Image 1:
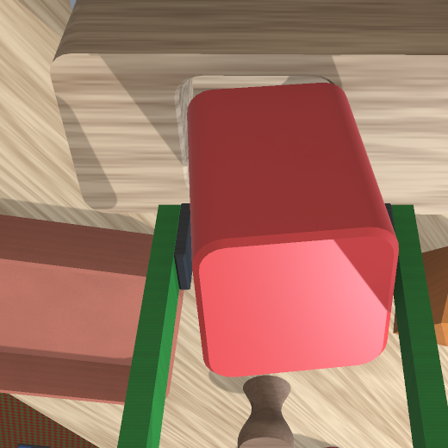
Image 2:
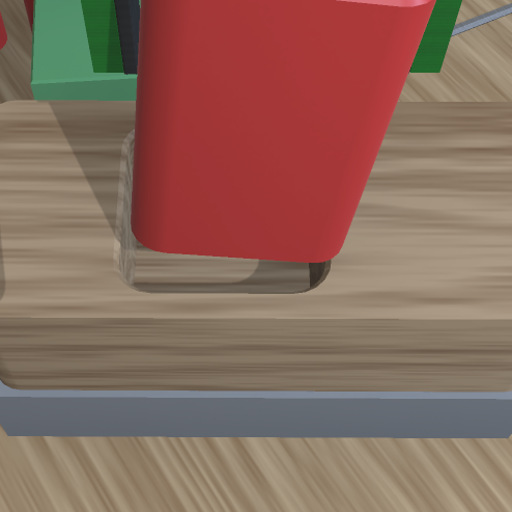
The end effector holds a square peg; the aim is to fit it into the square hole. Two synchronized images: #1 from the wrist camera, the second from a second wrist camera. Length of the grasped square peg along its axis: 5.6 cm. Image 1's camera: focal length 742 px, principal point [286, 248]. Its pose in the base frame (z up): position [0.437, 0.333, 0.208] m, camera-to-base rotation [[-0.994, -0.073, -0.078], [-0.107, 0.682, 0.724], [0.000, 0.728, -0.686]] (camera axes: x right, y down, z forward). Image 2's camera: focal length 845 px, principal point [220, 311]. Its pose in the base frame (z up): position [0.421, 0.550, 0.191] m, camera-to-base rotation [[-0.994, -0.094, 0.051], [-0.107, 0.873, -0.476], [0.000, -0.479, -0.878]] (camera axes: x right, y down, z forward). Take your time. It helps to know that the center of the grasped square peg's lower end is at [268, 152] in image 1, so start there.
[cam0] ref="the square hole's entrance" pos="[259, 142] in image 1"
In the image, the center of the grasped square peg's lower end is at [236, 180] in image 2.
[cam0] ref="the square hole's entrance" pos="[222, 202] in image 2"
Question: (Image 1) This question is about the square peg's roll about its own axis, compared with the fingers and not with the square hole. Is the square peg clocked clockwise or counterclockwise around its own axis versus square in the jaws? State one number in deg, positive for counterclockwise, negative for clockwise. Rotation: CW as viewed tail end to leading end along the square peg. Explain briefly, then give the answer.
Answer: Across its leading end, its midline runs from [196, 157] to [339, 147]
Square in the fingers, that would run from [196, 157] to [339, 147]
So it's rolled about 0°
=> 0
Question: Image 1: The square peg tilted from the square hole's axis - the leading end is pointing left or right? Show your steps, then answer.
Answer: Leading end at [268, 152]
50 mm back along its center line: [293, 291]
If it were straight, that would be at [264, 307]
The difference has a component of 27.7 px right
At about 4.91 px/mm, that's 27.7 / 4.91 = 5.6 mm
Its tail end leans asin(5.6 / 50) = 6° that way, so its leading end points left
=> left
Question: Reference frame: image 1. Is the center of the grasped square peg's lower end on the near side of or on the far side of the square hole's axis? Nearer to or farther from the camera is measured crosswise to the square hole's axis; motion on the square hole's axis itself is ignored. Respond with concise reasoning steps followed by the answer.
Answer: Image 1: leading end at [268, 152], square hole at [259, 142]
Image 2: leading end at [236, 180], square hole at [222, 202]
Let g be the gap along the axis, d the offset away from image 1's camera, and s the offset to the right in image 1
s ≈ 2.6 mm
In image 1 it looks 2.3 mm out along the axis: 0.62 g + 0.78 d - 0.01 s = 2.3
In image 2 it looks 4.1 mm out along the axis: 0.59 g - 0.81 d - 0.04 s = 4.1
Solving: g = 5.4 mm, d = -1.3 mm
=> near side
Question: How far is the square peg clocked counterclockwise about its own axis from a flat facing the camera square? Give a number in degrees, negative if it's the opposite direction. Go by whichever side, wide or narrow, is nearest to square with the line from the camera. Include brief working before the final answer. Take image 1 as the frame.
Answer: Across its leading end, its midline runs from [196, 157] to [339, 147]
Square to the camera, that would run from [197, 164] to [339, 139]
So it's rolled about 7° clockwise
=> -7
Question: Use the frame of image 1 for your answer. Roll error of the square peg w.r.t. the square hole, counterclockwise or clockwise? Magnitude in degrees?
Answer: 0°
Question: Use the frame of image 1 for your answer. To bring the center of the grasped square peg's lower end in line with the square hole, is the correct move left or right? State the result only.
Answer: left
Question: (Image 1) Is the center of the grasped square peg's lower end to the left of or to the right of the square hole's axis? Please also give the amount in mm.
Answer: right, 2.6 mm
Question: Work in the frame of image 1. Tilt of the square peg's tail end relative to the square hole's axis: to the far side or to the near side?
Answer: near side
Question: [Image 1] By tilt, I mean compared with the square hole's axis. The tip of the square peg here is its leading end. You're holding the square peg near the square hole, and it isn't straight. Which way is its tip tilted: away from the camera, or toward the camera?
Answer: away
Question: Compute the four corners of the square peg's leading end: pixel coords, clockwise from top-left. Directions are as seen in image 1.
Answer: [189, 92], [343, 83], [337, 203], [202, 213]
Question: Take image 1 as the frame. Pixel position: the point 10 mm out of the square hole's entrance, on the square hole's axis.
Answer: [258, 167]
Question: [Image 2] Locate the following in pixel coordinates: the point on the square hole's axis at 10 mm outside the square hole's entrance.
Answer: [222, 170]
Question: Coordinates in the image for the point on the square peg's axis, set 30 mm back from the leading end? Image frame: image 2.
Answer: [261, 53]
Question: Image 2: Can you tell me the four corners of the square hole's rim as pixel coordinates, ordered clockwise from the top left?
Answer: [128, 124], [317, 125], [327, 289], [116, 288]
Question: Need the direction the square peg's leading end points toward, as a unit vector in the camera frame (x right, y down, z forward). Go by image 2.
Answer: [-0.12, 0.55, 0.82]
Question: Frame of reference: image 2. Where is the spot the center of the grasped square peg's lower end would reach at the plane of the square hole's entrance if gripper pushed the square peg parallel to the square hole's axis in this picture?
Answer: [235, 197]
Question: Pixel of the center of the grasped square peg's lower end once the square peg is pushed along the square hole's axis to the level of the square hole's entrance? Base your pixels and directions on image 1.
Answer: [269, 138]
